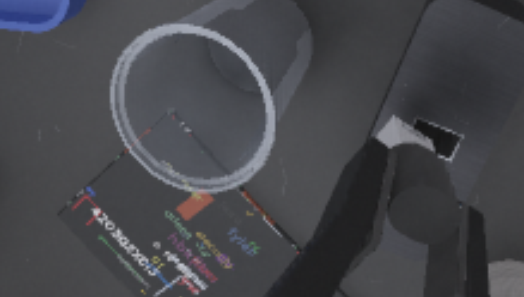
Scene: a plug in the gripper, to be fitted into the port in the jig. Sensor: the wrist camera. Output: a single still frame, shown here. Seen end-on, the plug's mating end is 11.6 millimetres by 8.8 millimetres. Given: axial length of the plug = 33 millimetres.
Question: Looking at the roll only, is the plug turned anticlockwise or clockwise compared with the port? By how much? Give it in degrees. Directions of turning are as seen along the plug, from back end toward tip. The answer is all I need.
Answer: clockwise, 17°
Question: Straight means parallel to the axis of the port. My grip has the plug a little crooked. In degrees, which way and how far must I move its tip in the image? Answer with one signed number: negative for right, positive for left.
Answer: -14°
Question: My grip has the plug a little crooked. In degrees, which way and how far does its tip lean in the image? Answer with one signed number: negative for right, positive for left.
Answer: 14°
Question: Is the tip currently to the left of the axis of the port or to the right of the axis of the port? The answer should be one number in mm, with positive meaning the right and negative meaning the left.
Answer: -7.3
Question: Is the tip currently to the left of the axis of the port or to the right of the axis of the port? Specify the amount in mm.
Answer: left, 7.3 mm
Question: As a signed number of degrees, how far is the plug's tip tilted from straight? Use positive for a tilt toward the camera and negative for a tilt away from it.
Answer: +3°
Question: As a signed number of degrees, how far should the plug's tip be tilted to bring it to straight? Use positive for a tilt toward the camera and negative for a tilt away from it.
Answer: -3°
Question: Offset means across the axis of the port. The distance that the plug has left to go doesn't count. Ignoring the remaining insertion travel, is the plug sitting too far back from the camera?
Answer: No.
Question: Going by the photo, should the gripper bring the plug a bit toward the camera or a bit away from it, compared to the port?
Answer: A bit away from the camera, 3.3 mm.
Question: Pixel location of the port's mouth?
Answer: (433, 139)
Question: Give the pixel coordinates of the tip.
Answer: (404, 137)
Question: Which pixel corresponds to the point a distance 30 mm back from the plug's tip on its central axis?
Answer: (423, 208)
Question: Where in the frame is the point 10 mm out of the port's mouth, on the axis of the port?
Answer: (431, 156)
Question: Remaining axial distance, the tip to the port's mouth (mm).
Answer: 9.2 mm
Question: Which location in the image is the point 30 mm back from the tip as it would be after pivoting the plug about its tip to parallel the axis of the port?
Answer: (390, 198)
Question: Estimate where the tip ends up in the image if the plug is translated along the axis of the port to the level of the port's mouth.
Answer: (407, 122)
